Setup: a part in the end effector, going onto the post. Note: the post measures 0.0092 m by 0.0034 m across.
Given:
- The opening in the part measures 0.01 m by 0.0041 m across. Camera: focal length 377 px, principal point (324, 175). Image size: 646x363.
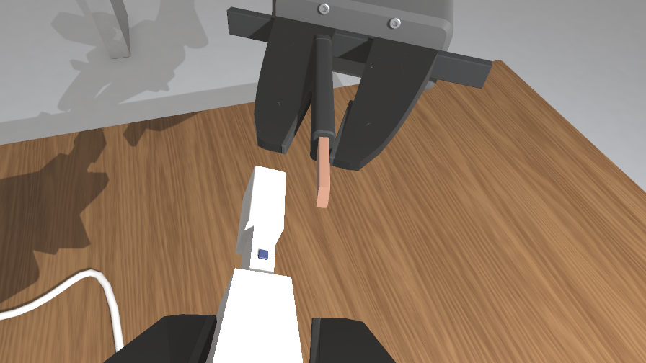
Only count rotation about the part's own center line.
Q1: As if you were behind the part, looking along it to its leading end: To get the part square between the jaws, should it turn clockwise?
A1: No
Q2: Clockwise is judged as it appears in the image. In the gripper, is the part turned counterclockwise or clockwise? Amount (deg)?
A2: 21° clockwise
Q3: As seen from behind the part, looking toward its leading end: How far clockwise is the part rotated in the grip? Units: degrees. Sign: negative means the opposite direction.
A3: 21
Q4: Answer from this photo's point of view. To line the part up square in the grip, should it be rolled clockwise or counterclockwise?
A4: Counterclockwise
